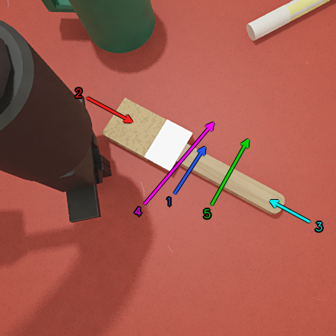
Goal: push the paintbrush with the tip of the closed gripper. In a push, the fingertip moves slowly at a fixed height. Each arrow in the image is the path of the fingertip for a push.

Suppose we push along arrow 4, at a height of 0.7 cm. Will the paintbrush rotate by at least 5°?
Yes
